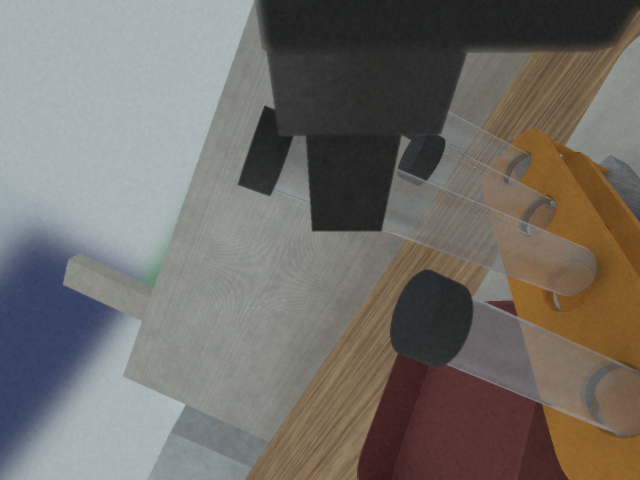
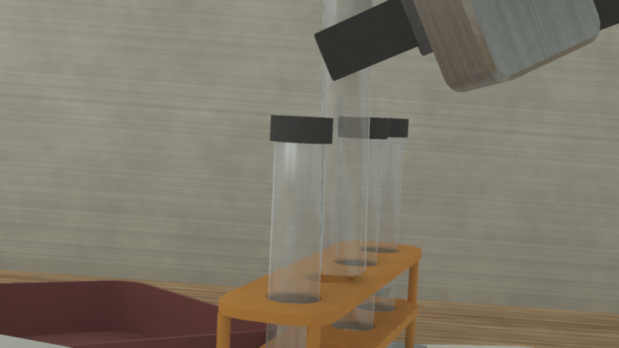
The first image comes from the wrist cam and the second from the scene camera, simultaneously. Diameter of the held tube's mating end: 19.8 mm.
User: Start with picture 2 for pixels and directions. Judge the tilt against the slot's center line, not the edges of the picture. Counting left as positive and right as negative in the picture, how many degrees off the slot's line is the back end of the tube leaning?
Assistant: 1.7°
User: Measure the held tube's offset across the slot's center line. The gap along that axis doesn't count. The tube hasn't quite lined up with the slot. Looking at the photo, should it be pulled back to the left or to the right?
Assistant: It should be pulled back to the left.
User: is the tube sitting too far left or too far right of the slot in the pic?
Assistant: too far right
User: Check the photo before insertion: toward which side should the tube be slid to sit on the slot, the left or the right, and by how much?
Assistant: The left, 6.1 mm
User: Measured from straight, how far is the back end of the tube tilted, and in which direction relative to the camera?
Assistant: 8.0°, toward the camera
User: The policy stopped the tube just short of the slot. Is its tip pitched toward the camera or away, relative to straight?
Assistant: Its tip is pitched away from the camera.
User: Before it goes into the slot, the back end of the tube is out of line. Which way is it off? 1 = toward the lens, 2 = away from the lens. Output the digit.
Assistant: 1
